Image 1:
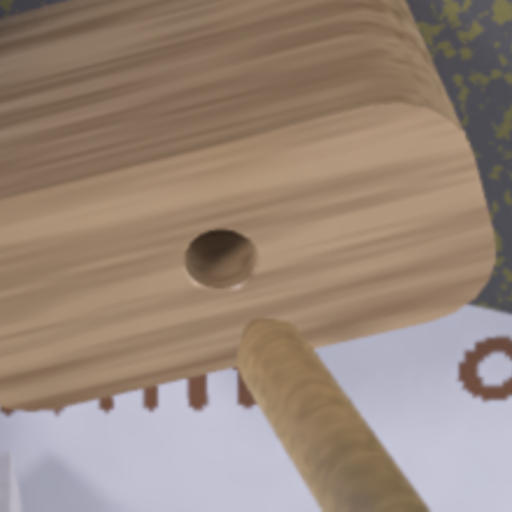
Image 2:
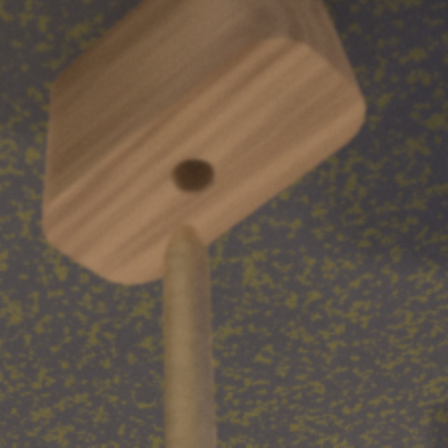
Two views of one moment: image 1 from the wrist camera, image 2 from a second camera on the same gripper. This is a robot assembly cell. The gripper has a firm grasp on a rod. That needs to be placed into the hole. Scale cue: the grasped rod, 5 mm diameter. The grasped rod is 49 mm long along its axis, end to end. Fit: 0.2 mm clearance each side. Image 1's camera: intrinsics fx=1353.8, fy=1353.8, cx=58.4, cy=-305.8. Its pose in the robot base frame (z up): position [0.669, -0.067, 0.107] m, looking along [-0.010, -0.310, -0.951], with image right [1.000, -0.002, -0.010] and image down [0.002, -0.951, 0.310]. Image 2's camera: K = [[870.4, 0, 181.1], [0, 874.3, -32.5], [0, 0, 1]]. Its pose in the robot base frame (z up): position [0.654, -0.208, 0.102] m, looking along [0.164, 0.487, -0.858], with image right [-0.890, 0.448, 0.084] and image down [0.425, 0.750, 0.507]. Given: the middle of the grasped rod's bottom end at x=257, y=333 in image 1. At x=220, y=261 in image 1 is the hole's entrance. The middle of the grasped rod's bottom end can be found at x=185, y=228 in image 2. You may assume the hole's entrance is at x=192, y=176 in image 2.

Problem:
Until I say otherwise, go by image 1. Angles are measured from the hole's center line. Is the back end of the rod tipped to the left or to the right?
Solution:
right
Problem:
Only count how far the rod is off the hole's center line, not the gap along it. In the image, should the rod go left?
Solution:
Yes
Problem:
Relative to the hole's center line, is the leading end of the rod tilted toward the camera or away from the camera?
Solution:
Away
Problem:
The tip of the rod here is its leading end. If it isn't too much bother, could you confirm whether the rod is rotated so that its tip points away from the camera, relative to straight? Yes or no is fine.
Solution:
Yes
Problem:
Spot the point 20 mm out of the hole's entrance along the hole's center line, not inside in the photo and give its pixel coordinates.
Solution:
x=255, y=498
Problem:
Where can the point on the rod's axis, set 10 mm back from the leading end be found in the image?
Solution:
x=311, y=415
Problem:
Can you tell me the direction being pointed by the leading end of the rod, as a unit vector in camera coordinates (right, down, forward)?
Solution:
[-0.19, -0.04, 0.98]
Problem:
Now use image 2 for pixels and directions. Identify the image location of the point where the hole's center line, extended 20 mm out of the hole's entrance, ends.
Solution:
x=211, y=319
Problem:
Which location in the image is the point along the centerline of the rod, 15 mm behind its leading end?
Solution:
x=188, y=370
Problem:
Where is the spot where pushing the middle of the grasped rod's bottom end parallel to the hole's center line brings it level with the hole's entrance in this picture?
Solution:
x=179, y=183
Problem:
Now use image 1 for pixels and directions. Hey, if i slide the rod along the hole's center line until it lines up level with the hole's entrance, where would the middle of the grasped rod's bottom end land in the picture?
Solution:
x=245, y=260
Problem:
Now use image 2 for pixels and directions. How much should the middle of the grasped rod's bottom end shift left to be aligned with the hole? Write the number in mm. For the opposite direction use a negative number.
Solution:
-1.7
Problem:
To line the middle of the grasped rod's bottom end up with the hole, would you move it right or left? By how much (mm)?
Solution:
Right, 1.7 mm
